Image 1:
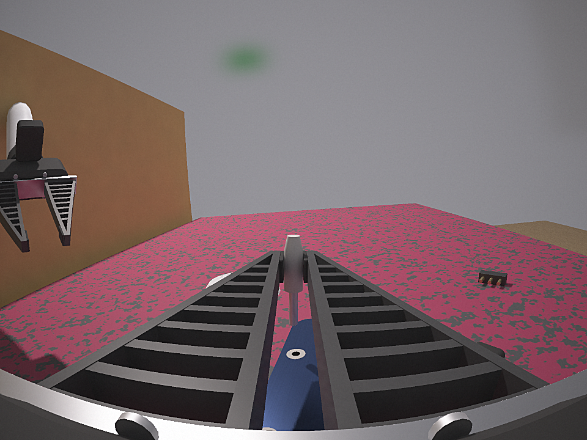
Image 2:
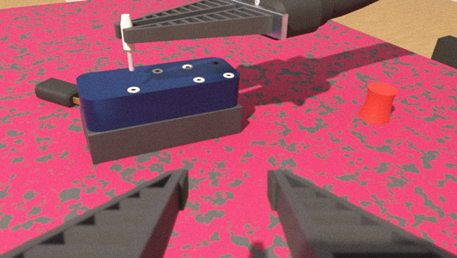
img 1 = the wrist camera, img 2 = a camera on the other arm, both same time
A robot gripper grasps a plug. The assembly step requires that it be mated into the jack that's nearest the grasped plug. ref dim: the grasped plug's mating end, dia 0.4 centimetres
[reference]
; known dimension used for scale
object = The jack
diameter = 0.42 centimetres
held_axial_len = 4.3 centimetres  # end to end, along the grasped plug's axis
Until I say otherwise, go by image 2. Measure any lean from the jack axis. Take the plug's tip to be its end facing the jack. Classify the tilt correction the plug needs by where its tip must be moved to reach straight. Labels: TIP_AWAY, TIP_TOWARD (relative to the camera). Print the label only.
TIP_AWAY

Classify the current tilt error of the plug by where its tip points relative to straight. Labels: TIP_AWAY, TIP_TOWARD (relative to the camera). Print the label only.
TIP_TOWARD

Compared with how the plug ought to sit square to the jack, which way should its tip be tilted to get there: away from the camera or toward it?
Away from the camera

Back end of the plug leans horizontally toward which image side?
Left

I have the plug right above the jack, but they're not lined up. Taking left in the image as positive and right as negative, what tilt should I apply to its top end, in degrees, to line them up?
-2°

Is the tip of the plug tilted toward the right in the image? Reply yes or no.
yes
